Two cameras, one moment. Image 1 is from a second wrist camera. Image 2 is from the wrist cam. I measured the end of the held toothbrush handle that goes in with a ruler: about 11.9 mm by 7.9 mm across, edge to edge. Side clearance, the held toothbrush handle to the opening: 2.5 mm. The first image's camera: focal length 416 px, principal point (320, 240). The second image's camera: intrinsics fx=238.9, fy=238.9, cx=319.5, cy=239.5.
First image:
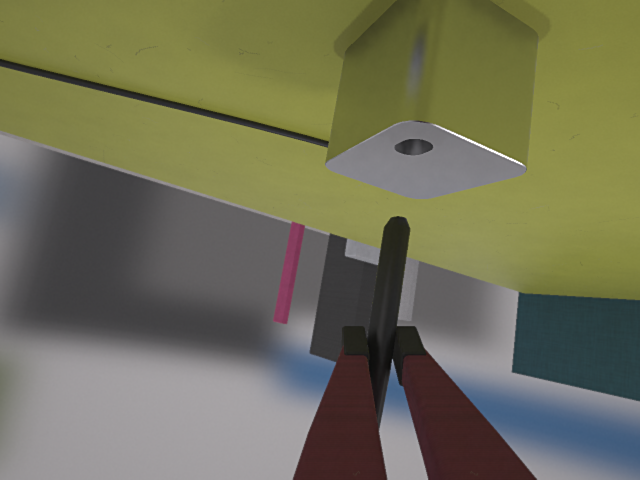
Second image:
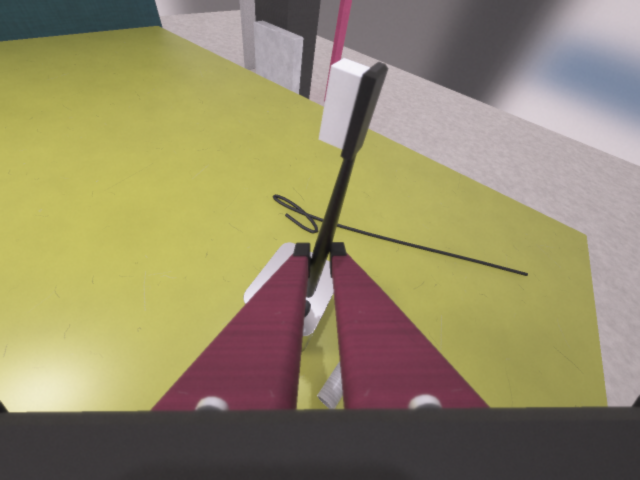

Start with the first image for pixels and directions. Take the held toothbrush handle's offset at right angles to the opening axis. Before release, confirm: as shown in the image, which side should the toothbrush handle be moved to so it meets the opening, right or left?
Right
